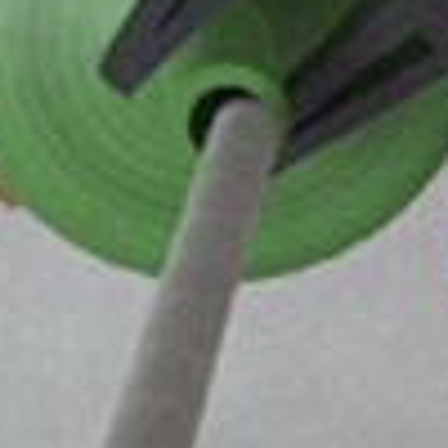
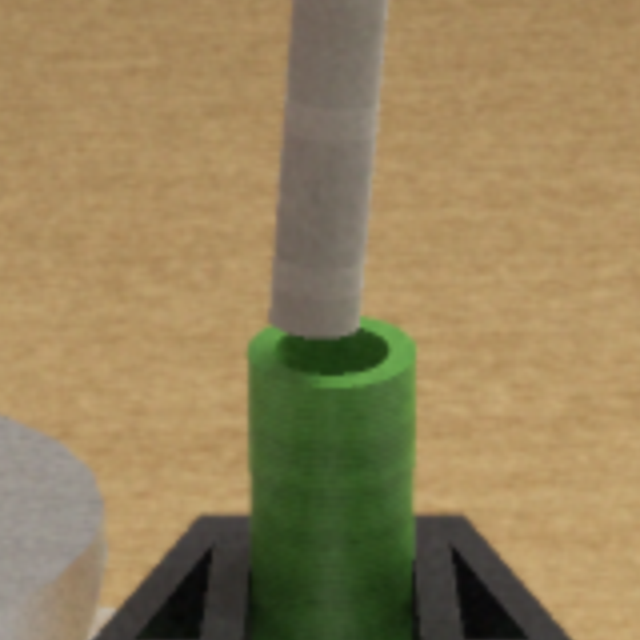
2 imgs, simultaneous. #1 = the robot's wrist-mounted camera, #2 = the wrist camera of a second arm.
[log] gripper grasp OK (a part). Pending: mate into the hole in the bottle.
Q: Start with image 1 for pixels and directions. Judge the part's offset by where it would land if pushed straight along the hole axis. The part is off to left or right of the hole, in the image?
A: Right

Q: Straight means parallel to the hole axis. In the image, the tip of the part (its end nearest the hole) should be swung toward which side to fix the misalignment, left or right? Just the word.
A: left
